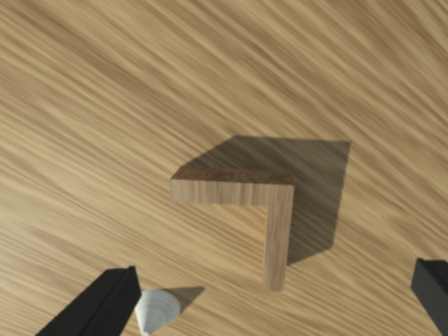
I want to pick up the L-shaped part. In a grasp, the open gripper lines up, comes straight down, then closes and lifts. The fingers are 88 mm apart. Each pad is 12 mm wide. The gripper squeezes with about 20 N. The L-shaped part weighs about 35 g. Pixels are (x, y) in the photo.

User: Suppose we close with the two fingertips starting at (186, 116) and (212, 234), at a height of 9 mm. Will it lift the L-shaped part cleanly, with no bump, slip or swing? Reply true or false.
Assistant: true
